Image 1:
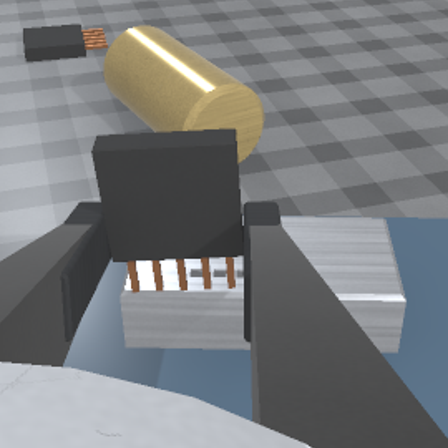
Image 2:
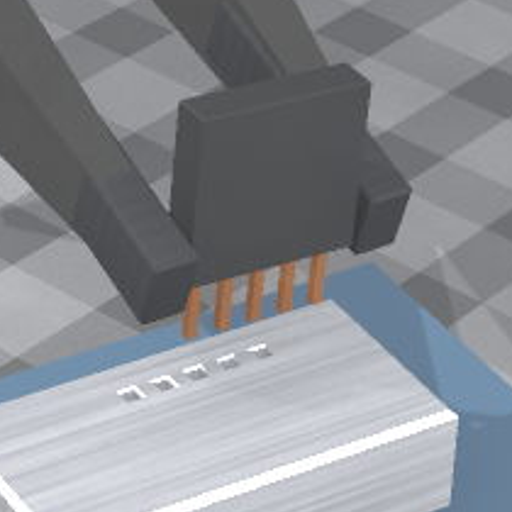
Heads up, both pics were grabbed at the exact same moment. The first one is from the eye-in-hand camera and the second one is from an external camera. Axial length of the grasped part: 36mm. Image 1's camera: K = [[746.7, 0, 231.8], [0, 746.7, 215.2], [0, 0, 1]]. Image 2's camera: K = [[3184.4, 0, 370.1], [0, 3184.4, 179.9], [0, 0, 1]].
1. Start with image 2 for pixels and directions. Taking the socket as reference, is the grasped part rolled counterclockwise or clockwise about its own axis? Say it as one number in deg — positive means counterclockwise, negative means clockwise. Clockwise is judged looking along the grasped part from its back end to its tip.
1.2
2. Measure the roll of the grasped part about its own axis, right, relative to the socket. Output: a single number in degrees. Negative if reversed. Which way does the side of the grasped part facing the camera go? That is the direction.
1.2
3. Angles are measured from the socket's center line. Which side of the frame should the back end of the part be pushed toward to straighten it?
Left
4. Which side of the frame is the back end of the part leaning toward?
Right
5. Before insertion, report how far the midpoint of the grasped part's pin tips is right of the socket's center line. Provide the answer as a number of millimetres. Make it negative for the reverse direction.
7
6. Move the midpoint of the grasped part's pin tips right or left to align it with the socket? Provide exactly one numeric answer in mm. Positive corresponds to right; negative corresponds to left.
-7
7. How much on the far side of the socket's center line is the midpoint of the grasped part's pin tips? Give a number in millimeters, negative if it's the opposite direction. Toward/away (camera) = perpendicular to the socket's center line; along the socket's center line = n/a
12
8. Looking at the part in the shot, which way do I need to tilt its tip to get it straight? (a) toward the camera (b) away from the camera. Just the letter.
b
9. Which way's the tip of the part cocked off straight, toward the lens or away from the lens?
Toward
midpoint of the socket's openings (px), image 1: (243, 273)
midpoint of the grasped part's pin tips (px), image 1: (183, 288)
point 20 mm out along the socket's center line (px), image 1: (243, 195)
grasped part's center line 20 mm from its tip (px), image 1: (173, 209)
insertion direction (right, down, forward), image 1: [0.00, 0.83, 0.55]
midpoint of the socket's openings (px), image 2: (197, 372)
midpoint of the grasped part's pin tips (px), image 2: (252, 318)
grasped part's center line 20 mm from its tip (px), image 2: (265, 192)
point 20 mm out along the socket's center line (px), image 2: (203, 248)
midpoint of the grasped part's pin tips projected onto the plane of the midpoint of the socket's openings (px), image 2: (251, 323)
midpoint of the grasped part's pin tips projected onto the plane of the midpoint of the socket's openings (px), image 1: (184, 291)
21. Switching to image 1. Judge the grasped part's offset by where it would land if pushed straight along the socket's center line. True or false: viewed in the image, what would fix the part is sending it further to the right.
True
